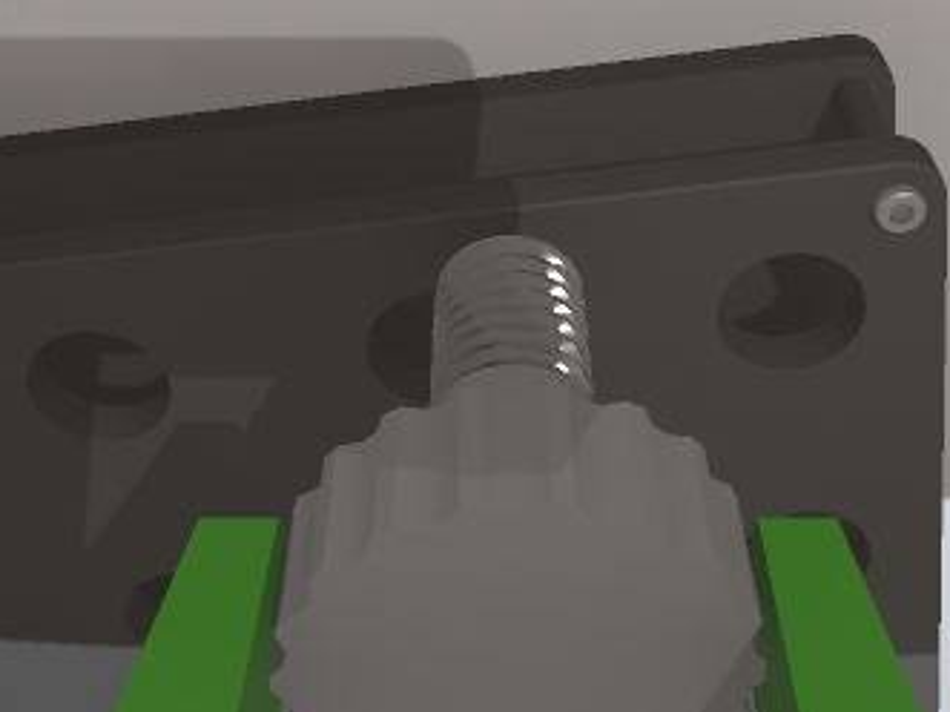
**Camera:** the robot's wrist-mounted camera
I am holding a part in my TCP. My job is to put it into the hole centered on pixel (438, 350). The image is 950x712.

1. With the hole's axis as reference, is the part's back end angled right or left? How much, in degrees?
1° right

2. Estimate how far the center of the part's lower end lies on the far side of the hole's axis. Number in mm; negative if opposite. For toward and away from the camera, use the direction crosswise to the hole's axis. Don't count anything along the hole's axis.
-16

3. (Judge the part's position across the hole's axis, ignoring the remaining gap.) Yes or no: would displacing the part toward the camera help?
No

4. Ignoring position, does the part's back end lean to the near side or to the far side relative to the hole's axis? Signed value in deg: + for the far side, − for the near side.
0

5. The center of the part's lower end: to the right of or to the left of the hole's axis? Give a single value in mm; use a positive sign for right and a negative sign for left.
+7

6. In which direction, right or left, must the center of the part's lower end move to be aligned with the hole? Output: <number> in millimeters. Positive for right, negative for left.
-7
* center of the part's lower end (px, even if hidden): (508, 290)
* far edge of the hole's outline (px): (437, 405)
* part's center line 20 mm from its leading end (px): (512, 429)
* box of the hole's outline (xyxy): [365, 293, 511, 405]
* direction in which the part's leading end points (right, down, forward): [-0.03, -0.49, 0.87]
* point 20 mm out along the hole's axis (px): (429, 481)
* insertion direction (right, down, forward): [0.00, -0.48, 0.88]
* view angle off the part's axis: 40°
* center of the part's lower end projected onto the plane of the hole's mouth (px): (508, 242)
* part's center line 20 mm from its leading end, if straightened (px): (507, 428)
